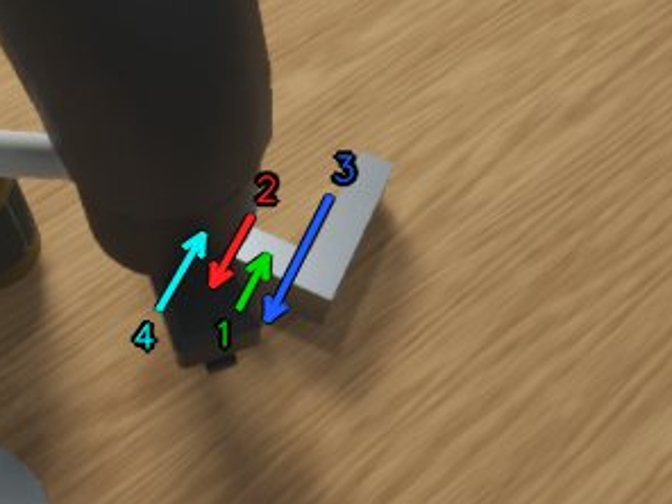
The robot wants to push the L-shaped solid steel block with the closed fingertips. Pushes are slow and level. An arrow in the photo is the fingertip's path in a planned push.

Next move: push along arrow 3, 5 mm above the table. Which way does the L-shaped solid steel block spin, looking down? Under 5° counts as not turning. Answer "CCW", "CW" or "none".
none
